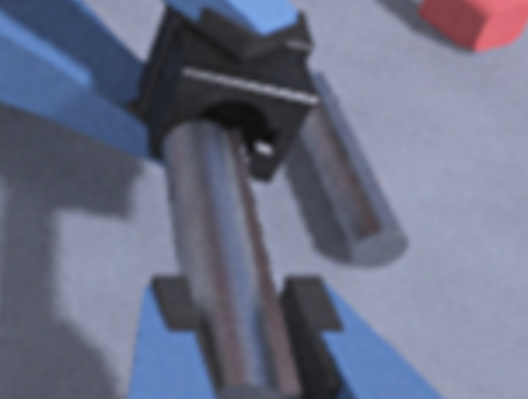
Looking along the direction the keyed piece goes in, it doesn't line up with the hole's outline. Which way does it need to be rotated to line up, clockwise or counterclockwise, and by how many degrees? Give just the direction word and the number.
clockwise 33

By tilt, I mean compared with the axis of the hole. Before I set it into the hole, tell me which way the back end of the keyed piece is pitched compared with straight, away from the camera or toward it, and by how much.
Away from the camera by 3°

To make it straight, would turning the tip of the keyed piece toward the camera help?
No

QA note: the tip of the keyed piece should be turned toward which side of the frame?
Right

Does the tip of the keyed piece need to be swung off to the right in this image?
Yes.

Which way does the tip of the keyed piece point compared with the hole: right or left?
Left

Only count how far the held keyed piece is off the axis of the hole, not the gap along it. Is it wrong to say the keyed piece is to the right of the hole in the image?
Yes
